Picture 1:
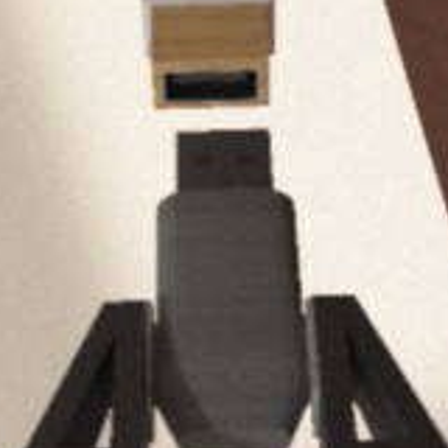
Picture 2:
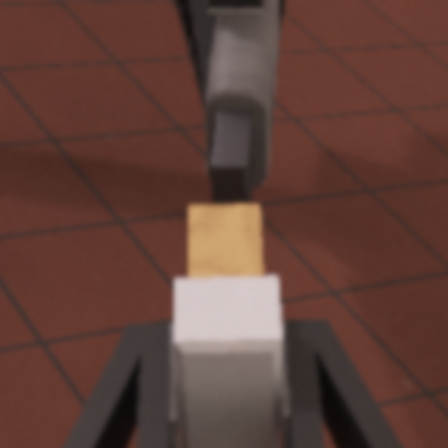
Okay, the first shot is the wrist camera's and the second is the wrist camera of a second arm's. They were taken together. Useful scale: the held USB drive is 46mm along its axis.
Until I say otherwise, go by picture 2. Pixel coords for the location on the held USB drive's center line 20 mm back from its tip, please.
[240, 107]
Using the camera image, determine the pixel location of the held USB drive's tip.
[229, 203]
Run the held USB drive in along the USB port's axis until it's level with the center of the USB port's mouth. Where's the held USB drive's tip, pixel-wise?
[231, 260]
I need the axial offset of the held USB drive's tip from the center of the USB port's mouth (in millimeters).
10
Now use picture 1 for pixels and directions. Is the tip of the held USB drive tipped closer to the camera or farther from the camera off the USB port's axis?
closer
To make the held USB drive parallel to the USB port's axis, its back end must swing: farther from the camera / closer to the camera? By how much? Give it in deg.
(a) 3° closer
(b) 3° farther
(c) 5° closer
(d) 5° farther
c
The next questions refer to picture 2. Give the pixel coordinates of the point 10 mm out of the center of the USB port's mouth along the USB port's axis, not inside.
[224, 197]
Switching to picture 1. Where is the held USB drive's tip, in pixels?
[223, 140]
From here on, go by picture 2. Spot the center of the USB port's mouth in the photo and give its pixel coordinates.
[225, 252]
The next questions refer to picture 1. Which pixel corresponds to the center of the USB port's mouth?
[210, 86]
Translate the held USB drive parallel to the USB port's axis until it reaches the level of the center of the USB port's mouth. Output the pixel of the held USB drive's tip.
[221, 90]
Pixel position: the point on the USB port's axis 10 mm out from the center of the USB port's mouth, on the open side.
[211, 134]
